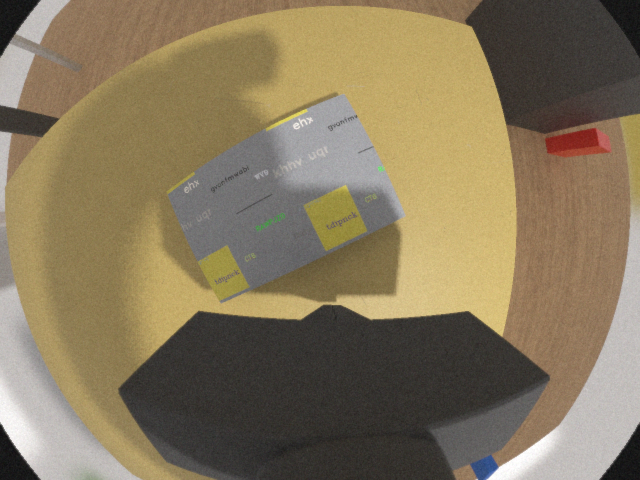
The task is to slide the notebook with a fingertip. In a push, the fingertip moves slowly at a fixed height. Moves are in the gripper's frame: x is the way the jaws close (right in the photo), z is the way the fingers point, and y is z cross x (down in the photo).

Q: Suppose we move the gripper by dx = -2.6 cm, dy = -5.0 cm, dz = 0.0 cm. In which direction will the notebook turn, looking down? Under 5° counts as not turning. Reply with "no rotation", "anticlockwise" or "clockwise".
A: no rotation
